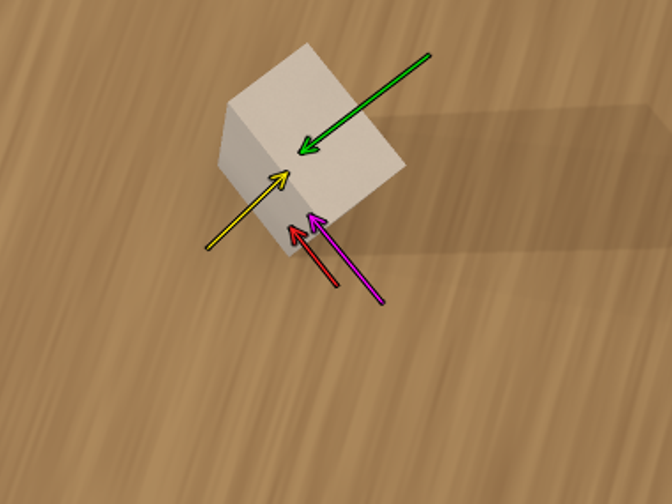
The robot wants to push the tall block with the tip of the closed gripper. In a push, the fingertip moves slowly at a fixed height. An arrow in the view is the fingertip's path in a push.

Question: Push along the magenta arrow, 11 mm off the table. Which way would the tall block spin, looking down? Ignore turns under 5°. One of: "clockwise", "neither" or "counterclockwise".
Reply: neither
